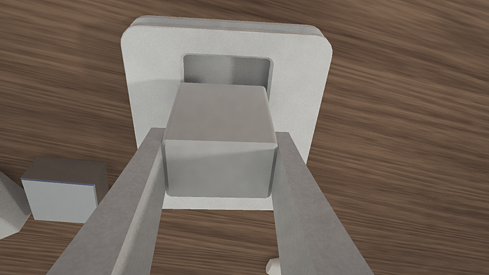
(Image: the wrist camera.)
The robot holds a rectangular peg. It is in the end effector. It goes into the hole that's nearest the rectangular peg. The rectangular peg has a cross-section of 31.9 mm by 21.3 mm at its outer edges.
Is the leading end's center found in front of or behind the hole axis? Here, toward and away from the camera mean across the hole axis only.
behind
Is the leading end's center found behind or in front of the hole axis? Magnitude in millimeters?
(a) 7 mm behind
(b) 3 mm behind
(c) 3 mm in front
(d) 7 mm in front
a
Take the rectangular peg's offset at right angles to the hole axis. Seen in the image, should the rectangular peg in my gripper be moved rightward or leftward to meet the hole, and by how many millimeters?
Rightward, 2 mm
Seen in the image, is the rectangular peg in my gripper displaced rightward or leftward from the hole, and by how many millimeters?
Leftward, 2 mm
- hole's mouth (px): [226, 85]
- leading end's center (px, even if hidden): [221, 108]
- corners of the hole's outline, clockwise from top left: [182, 55], [271, 59], [265, 111], [184, 108]
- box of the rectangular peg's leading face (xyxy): [182, 84, 262, 129]
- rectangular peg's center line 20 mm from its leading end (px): [220, 137]
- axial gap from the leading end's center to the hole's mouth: 6 mm
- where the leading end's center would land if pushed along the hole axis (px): [222, 101]
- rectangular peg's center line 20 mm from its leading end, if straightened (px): [220, 138]
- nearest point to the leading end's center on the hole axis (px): [226, 92]
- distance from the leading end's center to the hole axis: 7 mm
